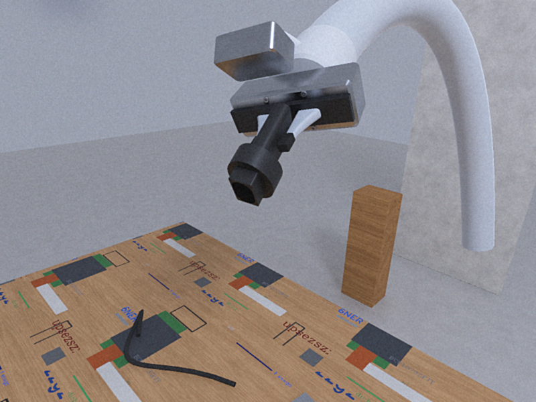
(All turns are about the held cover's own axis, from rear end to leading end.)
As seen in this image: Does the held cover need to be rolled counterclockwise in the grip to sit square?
Yes
